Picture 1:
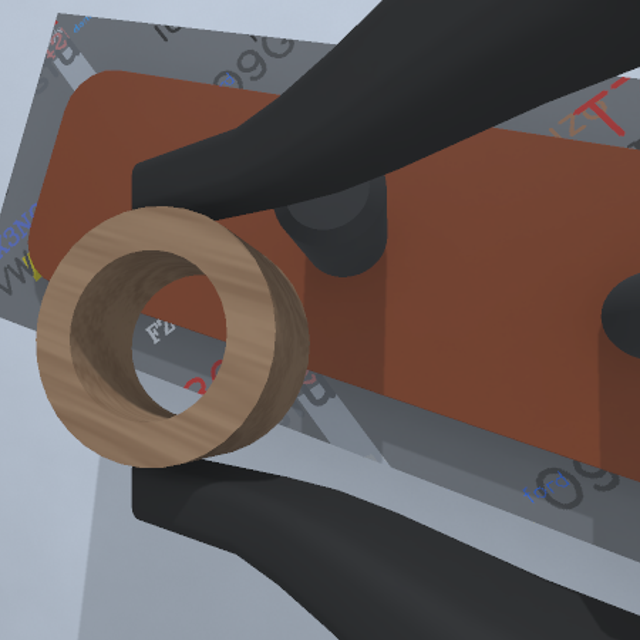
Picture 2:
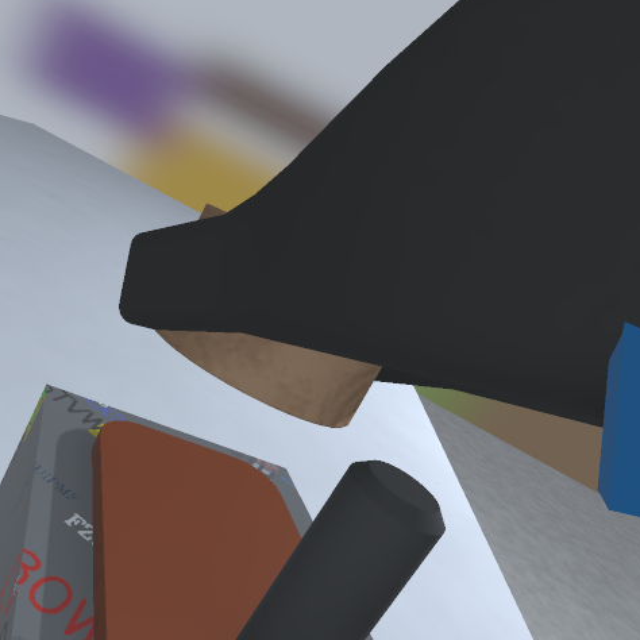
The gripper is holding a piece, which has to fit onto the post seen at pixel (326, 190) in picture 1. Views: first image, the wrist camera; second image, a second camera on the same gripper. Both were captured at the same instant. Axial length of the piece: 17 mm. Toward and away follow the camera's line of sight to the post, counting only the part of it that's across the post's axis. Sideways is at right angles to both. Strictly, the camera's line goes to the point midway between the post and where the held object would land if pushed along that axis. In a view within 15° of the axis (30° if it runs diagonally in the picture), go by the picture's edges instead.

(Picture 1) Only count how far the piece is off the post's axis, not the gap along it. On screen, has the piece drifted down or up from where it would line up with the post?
Down
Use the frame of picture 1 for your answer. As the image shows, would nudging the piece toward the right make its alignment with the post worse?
No
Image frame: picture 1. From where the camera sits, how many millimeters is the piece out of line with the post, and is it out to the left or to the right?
17 mm, to the left
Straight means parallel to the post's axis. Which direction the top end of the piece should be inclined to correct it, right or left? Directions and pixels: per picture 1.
It should be inclined to the right.
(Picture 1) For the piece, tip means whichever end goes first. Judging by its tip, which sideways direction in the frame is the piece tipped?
Right
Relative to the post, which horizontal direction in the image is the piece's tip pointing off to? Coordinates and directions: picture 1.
Right
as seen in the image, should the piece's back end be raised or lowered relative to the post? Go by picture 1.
it should be lowered.
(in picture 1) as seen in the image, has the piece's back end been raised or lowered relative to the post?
it's been raised.
